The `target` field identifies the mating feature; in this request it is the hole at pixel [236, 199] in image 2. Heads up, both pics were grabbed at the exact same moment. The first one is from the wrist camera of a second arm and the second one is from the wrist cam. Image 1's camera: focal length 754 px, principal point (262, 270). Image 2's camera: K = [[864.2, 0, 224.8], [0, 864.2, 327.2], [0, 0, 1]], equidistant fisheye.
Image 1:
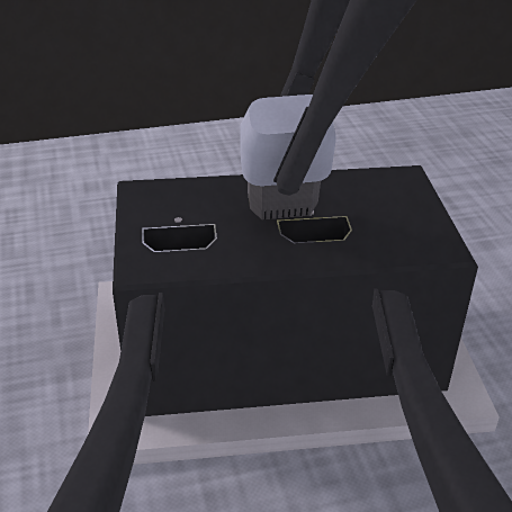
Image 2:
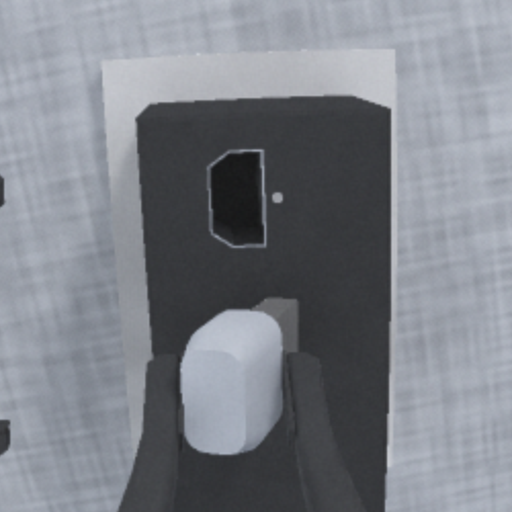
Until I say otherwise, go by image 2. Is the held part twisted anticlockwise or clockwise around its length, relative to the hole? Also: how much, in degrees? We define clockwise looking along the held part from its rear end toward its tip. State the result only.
0 deg
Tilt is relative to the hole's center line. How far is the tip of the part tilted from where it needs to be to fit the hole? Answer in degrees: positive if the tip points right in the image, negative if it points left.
+21°
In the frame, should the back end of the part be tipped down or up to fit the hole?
down
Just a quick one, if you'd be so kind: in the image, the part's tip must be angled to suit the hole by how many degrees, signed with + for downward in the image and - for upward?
-2°
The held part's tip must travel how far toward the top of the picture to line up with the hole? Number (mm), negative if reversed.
27.0
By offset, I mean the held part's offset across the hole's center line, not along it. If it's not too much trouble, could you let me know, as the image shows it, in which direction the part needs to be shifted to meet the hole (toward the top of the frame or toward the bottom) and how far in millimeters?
Toward the top of the frame, 27.0 mm
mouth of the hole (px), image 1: (179, 238)
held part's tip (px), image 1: (283, 203)
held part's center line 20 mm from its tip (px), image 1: (286, 153)
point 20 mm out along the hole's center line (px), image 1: (175, 169)
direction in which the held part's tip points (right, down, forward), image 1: [-0.01, 0.51, 0.86]
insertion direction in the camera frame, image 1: [-0.01, 0.78, 0.62]
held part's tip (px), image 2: (274, 342)
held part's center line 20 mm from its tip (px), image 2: (240, 375)
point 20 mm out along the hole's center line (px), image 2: (241, 220)
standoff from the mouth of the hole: 4.9 mm
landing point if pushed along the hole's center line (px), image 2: (272, 334)
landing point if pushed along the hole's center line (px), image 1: (282, 218)
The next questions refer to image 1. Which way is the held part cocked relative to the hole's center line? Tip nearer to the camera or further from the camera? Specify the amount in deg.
further, 21 deg
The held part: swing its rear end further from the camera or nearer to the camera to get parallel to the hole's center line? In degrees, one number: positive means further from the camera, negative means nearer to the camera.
21
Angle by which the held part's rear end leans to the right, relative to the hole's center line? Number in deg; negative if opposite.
-1
